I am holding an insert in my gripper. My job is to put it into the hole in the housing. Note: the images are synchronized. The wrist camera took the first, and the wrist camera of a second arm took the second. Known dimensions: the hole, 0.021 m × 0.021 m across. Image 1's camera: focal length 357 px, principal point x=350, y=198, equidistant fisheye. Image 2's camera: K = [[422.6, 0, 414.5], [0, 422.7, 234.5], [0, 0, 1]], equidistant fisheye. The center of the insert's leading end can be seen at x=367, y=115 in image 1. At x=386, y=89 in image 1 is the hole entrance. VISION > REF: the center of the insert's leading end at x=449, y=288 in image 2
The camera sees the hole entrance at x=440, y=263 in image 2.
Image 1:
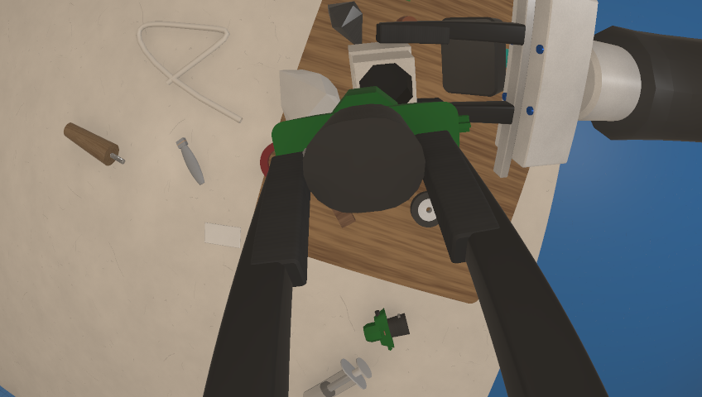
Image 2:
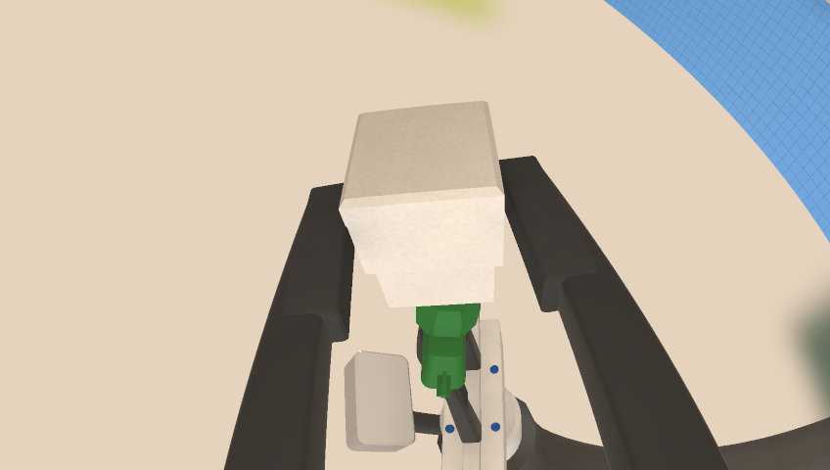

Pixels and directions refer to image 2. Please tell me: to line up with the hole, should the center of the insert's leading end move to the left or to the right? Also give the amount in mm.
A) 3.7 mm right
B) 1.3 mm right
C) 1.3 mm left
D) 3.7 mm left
C
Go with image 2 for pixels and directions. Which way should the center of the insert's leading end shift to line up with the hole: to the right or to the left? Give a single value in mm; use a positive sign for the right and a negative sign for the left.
-1.3
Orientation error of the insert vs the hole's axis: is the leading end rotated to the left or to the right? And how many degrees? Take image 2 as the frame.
8 degrees right
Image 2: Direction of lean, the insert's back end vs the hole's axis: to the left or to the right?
left
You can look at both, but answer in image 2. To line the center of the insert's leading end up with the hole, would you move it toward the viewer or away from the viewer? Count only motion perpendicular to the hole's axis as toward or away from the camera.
toward
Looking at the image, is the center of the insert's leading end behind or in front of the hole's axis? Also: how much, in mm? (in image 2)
9.2 mm behind
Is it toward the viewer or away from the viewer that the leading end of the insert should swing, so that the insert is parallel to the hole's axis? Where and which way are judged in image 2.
away
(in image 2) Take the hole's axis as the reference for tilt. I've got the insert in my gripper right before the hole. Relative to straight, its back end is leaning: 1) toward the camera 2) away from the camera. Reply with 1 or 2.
2
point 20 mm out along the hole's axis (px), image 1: x=392, y=105
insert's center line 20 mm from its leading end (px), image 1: x=366, y=131
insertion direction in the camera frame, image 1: [-0.01, -0.56, 0.83]
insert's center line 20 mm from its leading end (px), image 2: x=445, y=315
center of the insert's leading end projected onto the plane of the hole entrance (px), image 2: x=441, y=233
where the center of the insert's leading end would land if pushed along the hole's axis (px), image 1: x=363, y=92
